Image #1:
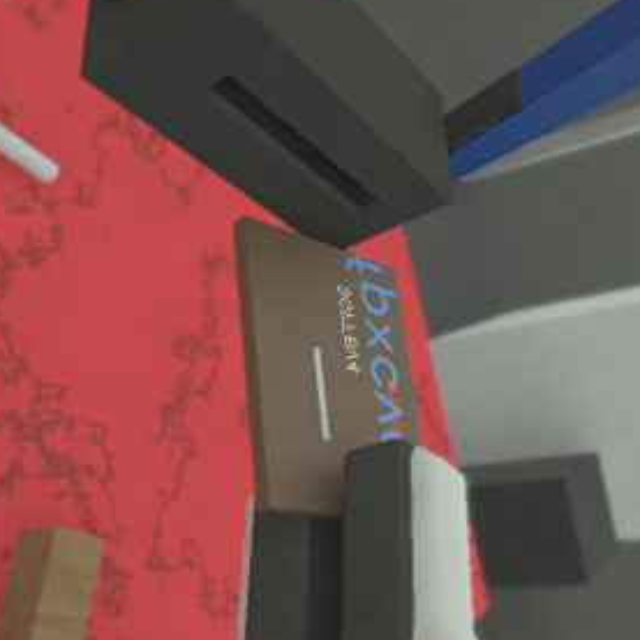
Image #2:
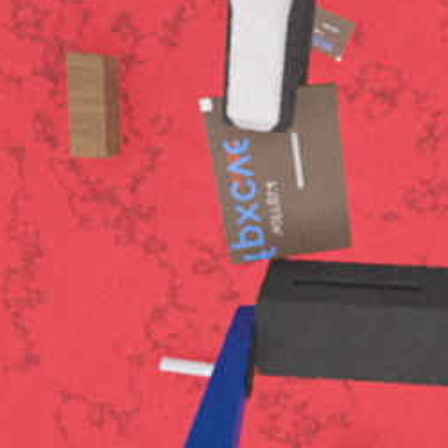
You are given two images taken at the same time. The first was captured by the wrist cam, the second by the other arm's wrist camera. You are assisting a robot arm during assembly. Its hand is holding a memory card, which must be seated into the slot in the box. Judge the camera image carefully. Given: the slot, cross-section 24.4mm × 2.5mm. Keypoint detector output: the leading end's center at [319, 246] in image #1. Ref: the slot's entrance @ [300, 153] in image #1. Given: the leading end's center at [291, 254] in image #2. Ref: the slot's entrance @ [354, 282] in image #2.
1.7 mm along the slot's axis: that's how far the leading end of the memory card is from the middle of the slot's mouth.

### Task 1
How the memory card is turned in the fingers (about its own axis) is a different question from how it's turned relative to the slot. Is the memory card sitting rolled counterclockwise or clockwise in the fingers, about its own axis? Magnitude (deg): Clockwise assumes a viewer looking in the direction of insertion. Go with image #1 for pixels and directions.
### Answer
counterclockwise, 14 degrees
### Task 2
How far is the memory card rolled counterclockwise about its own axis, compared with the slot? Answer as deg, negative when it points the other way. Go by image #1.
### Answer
10
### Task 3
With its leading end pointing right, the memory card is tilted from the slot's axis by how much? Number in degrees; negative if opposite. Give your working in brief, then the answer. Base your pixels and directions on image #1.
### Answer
Leading end at [319, 246]
20 mm back along its center line: [339, 409]
If it were straight, that would be at [324, 403]
The difference has a component of 14.6 px right
At about 9.3 px/mm, that's 14.6 / 9.3 = 1.6 mm
Its back end leans asin(1.6 / 20) = 5° that way, so its leading end points left
Final answer: -5
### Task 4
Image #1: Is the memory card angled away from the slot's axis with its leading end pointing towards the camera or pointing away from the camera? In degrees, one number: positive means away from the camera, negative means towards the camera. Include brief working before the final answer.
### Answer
Leading end at [319, 246]
20 mm back along its center line: [339, 409]
If it were straight, that would be at [324, 403]
The difference has a component of 8.5 px away from the camera
At about 3.87 px/mm, that's 8.5 / 3.87 = 2.2 mm
Its back end leans asin(2.2 / 20) = 6° that way, so its leading end points towards the camera
Final answer: -6
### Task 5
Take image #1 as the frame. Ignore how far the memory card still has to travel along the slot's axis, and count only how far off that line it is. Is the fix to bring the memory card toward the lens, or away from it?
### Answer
Toward the lens, 14.4 mm.
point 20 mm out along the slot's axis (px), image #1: [304, 322]
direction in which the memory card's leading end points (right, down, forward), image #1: [-0.12, -0.93, 0.34]
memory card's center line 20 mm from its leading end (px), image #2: [277, 156]
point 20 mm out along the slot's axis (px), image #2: [359, 179]
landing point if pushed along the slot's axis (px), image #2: [291, 262]
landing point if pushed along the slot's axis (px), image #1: [319, 234]
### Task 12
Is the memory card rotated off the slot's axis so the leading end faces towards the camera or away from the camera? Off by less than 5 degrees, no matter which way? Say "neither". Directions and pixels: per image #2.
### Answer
neither
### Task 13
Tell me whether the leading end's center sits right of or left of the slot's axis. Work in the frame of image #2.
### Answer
left
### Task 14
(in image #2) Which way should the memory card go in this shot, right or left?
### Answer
It should go right.
